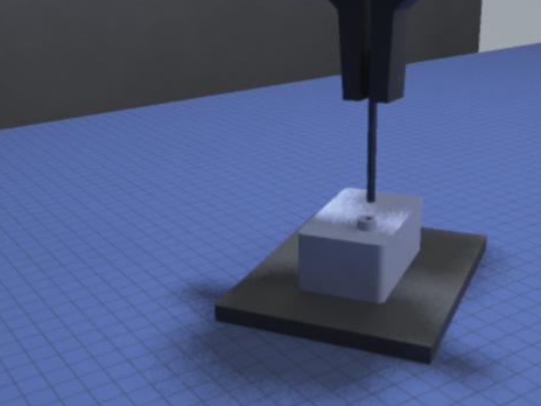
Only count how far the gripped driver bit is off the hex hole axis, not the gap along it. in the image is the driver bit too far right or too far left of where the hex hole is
too far right

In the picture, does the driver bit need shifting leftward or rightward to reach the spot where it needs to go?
It needs shifting leftward.
